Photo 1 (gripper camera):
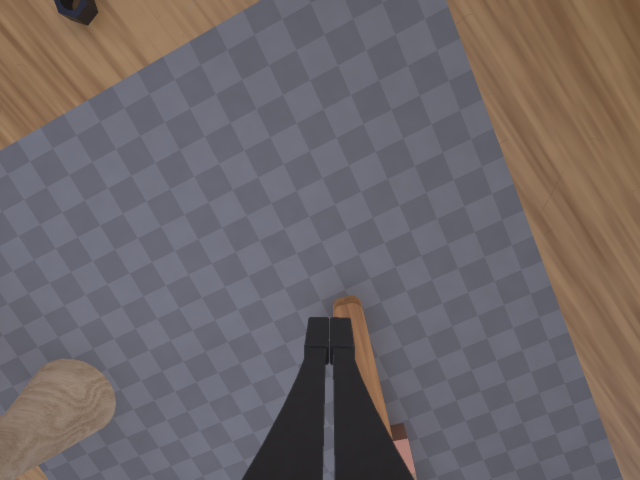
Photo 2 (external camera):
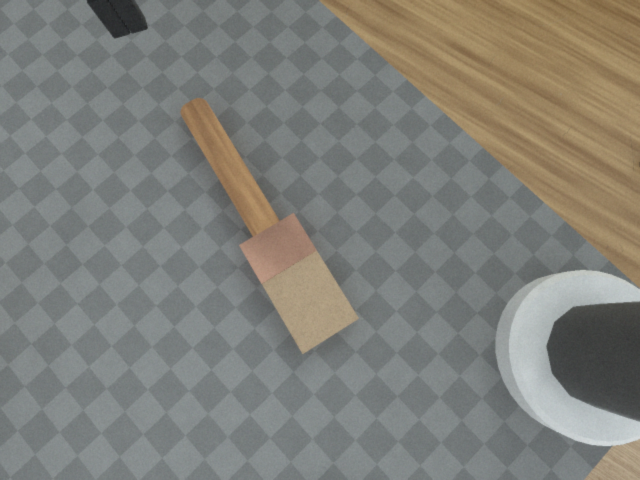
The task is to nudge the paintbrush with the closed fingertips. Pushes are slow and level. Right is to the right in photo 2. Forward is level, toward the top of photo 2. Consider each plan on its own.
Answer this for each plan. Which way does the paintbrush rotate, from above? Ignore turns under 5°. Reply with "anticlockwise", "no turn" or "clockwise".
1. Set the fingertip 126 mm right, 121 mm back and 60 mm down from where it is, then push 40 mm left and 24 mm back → clockwise
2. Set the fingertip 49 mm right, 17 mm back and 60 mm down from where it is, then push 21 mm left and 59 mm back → anticlockwise
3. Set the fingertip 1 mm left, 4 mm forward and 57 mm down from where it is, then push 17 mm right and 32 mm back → no turn
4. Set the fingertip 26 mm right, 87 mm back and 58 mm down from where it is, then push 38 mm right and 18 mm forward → clockwise
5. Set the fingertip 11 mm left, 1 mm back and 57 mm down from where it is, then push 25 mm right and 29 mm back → no turn
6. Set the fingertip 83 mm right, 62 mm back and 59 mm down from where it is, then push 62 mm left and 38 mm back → anticlockwise
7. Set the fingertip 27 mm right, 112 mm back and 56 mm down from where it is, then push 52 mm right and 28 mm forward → anticlockwise
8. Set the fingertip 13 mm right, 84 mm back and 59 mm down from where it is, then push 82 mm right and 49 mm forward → clockwise
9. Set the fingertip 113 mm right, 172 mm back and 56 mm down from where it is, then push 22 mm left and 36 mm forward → no turn
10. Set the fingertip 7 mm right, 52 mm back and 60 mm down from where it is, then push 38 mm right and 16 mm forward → clockwise
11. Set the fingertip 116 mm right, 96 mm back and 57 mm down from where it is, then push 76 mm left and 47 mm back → clockwise
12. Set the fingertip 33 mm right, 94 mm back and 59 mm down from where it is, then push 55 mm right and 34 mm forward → clockwise
